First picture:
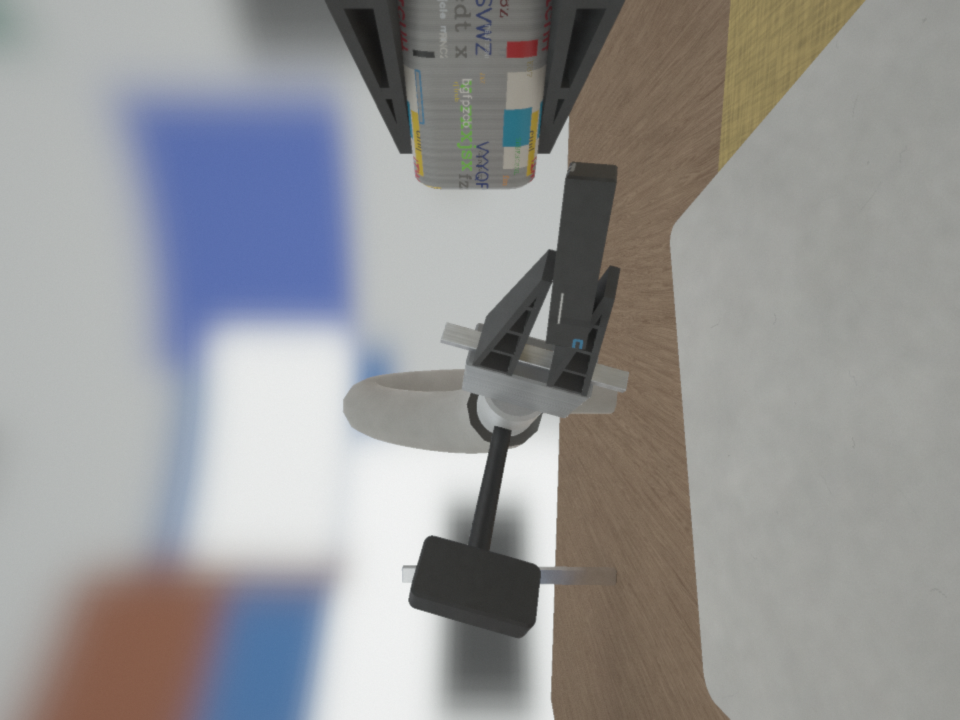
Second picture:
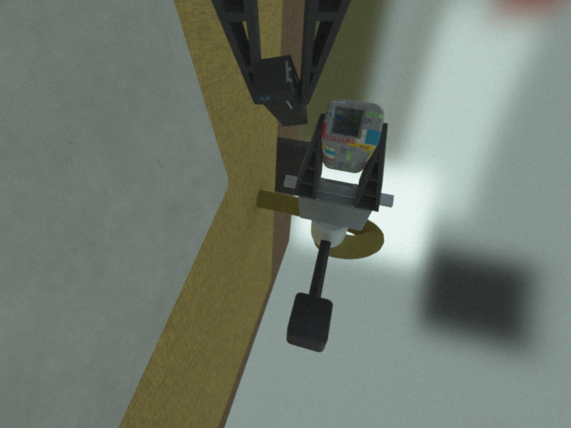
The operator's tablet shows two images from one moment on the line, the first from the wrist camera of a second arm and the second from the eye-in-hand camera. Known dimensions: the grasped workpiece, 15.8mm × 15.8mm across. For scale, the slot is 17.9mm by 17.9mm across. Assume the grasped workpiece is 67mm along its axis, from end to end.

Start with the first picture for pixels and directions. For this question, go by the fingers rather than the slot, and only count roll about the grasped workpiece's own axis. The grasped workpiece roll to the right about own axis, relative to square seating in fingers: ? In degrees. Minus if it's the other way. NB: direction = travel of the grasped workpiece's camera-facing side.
-3.3

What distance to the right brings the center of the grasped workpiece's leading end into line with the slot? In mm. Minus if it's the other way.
-33.8

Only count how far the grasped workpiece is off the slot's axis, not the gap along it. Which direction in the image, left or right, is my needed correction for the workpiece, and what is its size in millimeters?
Left, 33.8 mm

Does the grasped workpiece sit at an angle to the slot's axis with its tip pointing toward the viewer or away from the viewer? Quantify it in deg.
10.2° away

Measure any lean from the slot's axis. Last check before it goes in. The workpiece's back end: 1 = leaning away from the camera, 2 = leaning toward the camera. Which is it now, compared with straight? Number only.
2

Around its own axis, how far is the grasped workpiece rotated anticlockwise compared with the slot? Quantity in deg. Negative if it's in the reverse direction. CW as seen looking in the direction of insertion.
14.3

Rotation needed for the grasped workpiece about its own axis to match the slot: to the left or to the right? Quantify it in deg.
14.3° right
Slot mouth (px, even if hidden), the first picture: [487, 163]
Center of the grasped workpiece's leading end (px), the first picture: [592, 169]
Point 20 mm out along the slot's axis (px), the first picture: [486, 217]
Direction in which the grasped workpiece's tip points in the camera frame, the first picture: [0.00, -0.78, -0.63]
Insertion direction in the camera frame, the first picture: [0.00, -0.65, -0.76]
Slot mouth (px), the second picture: [347, 120]
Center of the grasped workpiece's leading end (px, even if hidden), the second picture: [295, 113]
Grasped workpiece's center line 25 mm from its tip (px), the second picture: [288, 102]
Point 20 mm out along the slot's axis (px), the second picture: [349, 106]
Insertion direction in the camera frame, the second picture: [0.15, 0.08, 0.99]
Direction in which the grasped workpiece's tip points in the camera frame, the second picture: [0.18, -0.10, 0.98]
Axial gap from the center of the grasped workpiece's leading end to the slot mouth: 1.7 mm
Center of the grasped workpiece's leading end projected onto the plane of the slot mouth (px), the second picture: [295, 114]
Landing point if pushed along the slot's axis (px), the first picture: [593, 164]

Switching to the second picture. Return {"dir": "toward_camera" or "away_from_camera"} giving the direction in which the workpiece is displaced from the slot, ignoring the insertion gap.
{"dir": "away_from_camera"}
